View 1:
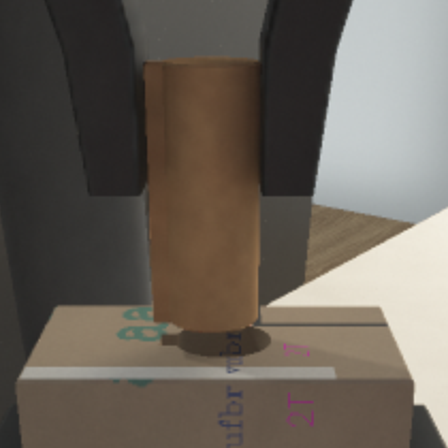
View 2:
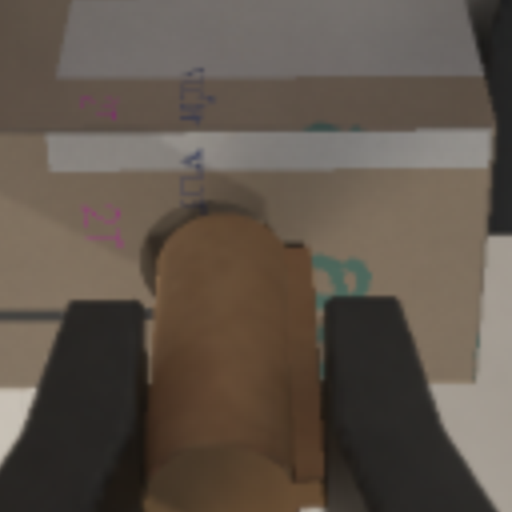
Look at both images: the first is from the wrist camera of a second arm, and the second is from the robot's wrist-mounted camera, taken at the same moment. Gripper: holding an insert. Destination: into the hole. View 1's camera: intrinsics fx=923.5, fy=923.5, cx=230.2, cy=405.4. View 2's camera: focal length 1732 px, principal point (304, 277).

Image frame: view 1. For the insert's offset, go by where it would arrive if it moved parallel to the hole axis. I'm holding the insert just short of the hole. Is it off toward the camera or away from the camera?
It's off toward the camera.

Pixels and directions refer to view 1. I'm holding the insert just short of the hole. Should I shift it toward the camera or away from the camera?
I should shift it away from the camera.

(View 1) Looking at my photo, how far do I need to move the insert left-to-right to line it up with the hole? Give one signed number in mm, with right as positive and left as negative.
+1 mm

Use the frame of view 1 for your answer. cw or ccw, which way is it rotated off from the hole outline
ccw

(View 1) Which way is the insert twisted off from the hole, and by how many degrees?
Counterclockwise, 7°
